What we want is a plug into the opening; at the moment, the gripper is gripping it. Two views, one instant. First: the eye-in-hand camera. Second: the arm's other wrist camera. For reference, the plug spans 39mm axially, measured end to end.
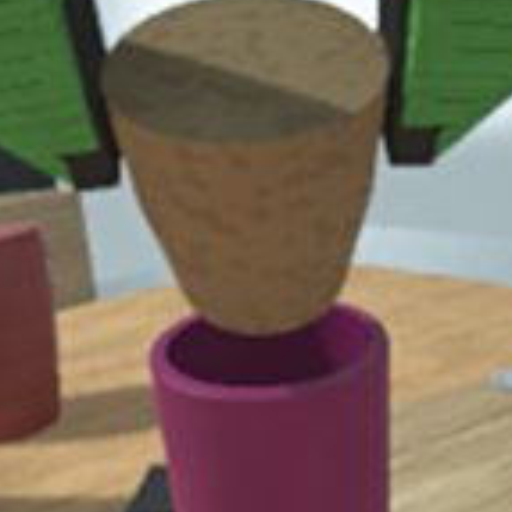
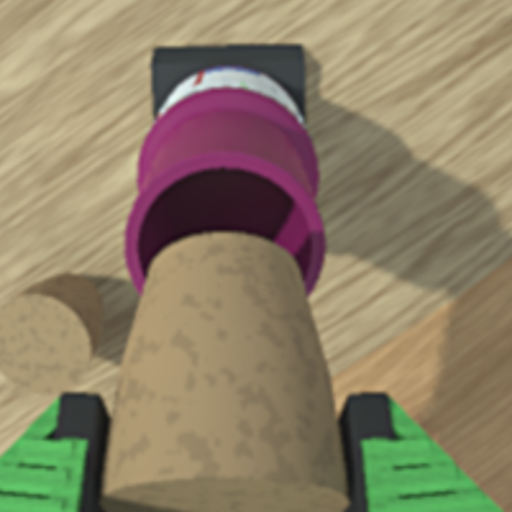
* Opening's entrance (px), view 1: (267, 339)
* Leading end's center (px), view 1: (262, 268)
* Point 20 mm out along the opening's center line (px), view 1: (255, 220)
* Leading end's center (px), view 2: (224, 281)
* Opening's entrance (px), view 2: (224, 251)
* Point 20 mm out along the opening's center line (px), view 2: (222, 303)
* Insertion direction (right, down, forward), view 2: [0.02, -0.36, 0.93]
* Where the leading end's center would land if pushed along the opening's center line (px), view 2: (225, 252)
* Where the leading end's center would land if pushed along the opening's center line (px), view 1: (269, 339)
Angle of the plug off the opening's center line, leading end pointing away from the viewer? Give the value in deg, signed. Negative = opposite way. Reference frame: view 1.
28
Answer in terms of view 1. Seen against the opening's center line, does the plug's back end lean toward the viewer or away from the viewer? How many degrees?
28° toward
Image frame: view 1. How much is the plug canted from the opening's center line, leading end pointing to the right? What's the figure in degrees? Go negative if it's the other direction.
-1
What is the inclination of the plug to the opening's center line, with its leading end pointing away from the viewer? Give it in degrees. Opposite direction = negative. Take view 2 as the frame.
-28
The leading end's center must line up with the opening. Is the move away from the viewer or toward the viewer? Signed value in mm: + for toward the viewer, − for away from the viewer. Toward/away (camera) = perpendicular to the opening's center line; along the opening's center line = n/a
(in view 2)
0.1
